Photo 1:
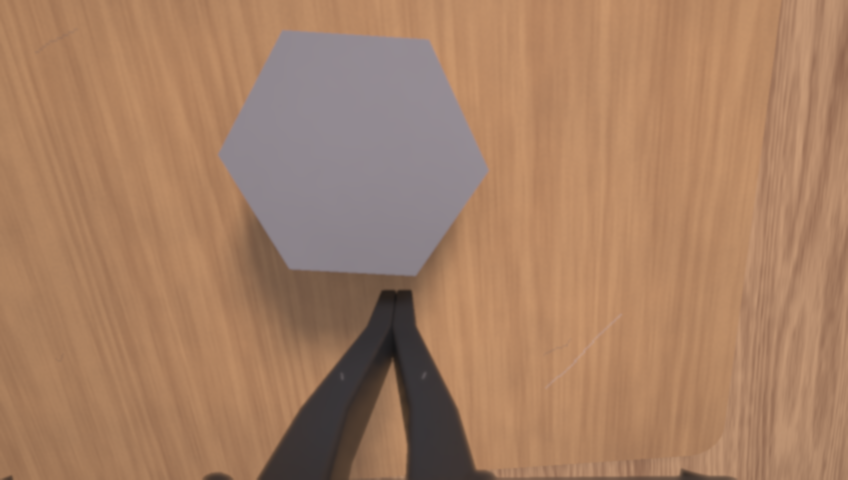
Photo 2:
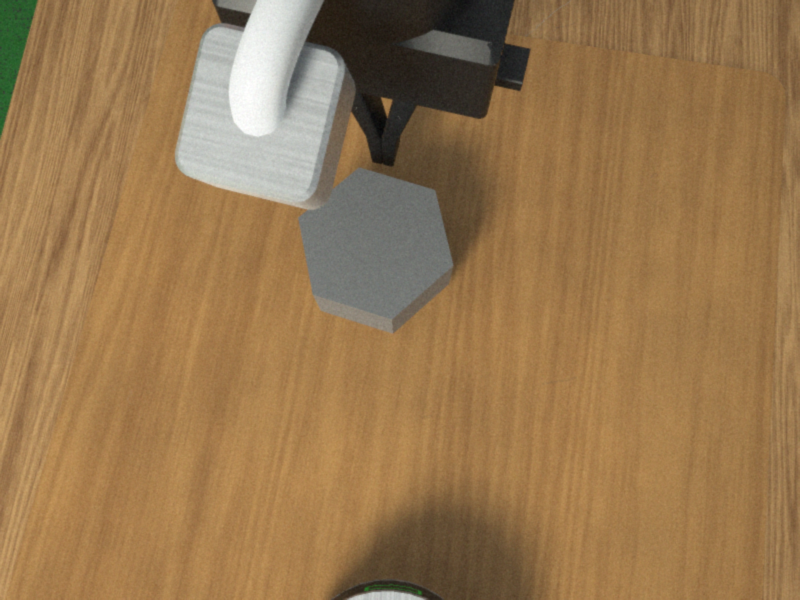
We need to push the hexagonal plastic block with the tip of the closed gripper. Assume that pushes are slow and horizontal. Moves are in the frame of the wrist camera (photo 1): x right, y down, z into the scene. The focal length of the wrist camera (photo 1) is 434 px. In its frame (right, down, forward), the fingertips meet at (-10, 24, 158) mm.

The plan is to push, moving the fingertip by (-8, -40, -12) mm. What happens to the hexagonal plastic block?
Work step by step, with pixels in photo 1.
The push goes from (397, 306) to (370, 192).
In photo 1, it goes mostly up.
The center of mass is at (362, 156).
The push's line passes through the center of mass.
Pushing up, through the center of mass, slides it with almost no turn.
Answer: It slides along with almost no turn.

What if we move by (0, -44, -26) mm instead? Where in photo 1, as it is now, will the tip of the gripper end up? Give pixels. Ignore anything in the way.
(391, 175)

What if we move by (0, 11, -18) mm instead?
(393, 348)

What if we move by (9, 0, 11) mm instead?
(421, 302)

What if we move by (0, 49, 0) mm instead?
(397, 442)
